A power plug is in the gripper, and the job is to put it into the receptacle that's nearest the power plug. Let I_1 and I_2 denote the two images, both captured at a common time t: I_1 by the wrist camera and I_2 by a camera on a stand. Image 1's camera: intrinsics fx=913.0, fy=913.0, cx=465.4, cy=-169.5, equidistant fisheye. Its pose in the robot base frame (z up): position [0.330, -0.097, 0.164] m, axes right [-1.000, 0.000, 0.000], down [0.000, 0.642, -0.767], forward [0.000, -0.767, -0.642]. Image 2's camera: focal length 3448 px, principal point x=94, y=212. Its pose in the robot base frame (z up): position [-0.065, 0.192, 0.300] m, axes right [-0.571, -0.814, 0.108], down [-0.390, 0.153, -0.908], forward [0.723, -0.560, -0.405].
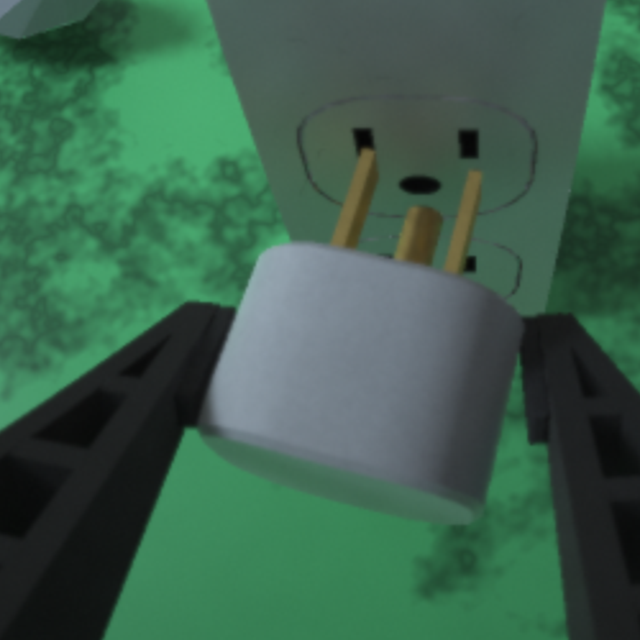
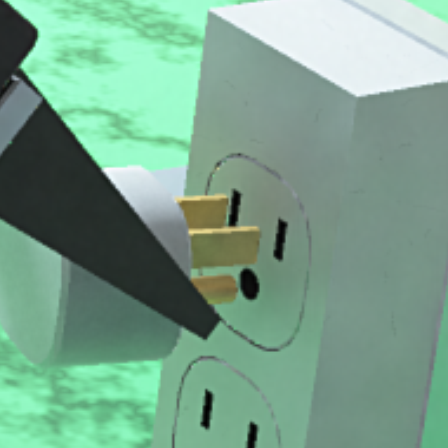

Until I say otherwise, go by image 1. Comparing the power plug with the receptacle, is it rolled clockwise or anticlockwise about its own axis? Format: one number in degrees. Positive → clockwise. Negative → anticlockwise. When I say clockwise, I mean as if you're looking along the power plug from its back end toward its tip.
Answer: 0.0
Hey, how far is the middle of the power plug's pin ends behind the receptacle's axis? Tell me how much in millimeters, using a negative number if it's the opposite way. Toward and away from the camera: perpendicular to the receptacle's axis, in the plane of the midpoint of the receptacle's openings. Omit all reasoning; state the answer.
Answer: 0
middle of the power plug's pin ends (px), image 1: x=425, y=191
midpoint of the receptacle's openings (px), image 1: x=418, y=164
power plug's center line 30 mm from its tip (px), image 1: x=359, y=417
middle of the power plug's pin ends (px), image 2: x=237, y=256
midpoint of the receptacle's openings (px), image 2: x=253, y=252
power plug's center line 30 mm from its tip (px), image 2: x=72, y=267
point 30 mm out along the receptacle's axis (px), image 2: x=108, y=282
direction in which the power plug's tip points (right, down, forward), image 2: [0.92, -0.06, 0.40]
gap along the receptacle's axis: 4 mm
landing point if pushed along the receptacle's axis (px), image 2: x=257, y=252
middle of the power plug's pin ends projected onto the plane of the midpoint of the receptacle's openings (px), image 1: x=425, y=162
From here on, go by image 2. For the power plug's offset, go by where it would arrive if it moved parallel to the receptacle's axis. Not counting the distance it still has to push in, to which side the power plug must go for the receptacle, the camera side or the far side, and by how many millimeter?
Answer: To the far side, 1 mm.
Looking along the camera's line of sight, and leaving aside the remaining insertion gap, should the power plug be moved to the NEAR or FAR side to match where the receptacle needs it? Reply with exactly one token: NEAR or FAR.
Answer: FAR
